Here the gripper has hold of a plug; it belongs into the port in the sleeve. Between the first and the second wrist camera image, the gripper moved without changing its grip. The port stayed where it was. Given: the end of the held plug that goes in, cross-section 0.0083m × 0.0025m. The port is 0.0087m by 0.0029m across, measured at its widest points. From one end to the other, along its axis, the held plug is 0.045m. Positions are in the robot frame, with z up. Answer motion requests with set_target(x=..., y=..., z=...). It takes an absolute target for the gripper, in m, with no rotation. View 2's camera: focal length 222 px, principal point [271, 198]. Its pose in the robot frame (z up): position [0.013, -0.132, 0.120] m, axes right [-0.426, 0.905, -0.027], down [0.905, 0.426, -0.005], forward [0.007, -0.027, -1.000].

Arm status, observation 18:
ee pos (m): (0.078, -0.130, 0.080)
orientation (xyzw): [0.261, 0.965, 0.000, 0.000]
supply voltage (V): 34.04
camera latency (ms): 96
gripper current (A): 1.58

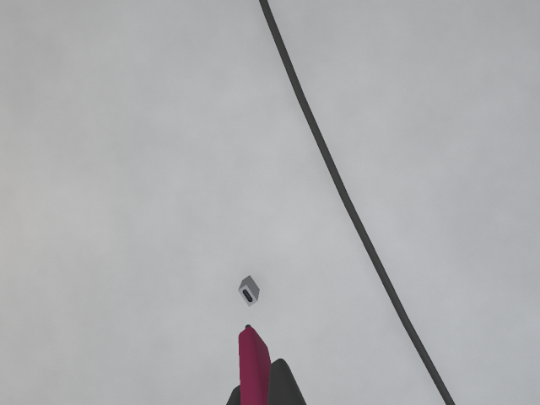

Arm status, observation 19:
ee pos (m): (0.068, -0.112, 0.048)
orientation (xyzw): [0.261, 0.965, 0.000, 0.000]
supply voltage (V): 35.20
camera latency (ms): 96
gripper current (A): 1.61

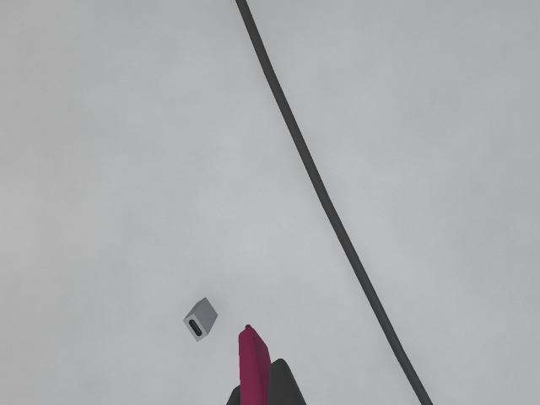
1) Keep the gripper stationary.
set_target(x=0.068, y=-0.112, z=0.048)

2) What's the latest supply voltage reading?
35.20 V
